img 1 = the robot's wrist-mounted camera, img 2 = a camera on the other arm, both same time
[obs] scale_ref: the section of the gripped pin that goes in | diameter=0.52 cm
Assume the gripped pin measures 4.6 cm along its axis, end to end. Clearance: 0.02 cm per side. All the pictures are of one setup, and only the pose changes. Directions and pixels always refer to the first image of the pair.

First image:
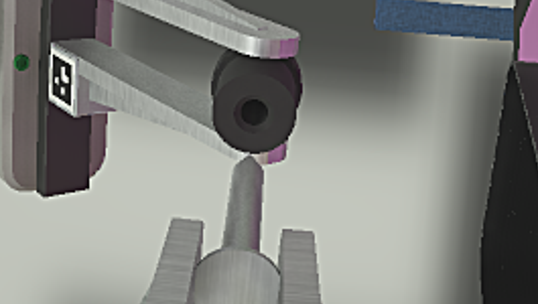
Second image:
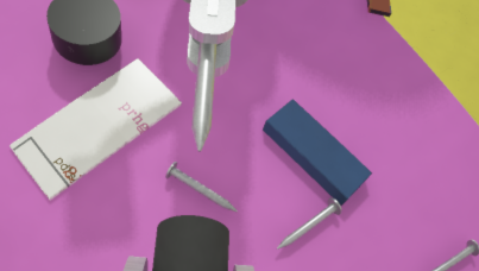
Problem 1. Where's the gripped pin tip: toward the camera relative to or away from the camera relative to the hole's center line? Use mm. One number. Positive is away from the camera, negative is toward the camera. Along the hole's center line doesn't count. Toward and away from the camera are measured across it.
0.0
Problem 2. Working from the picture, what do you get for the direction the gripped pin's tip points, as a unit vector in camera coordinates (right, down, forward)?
[0.02, -0.19, 0.98]

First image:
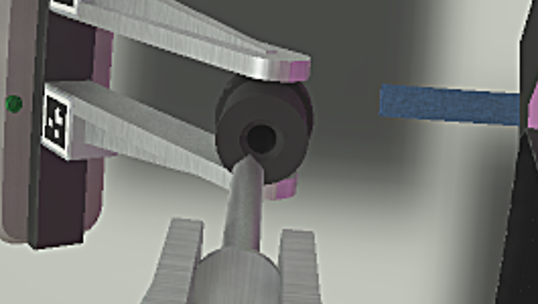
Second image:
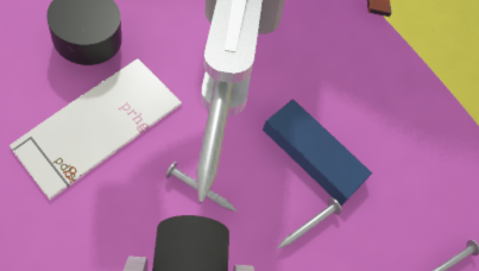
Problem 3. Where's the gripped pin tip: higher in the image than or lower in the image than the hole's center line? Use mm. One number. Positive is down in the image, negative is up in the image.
+1.1
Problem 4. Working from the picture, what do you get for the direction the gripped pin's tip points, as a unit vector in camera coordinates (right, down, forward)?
[0.02, -0.19, 0.98]

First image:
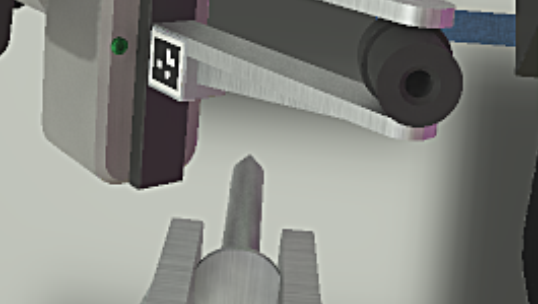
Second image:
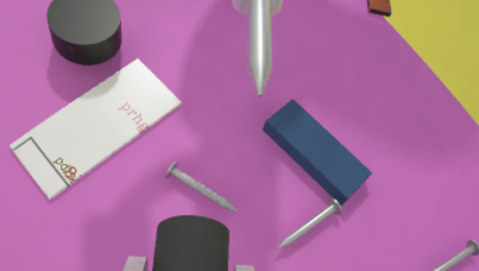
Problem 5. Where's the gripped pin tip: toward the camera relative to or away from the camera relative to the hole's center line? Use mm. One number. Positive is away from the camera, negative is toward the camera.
+0.5
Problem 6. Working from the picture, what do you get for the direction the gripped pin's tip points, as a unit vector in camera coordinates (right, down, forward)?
[0.02, -0.19, 0.98]

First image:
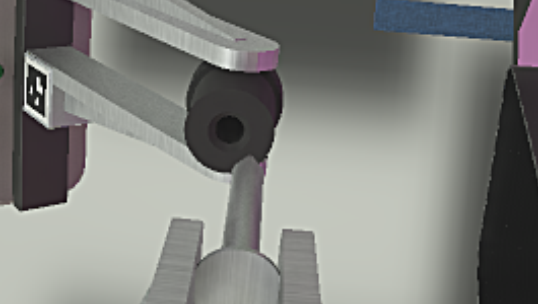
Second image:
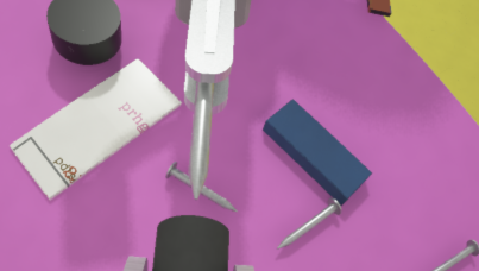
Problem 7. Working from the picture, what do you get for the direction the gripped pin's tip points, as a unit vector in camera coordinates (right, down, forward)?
[0.02, -0.19, 0.98]

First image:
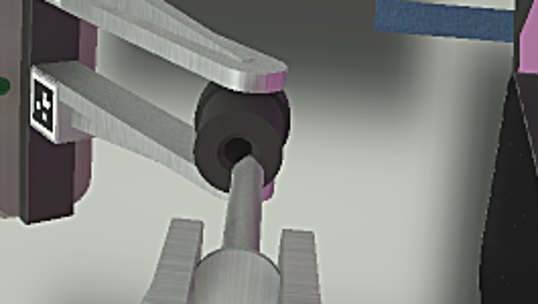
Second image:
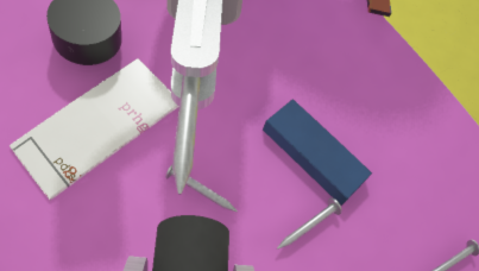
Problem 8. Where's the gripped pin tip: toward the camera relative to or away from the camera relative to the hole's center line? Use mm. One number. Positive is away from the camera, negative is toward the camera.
-4.1
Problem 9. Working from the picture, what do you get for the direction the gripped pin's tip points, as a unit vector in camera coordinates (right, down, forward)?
[0.02, -0.19, 0.98]
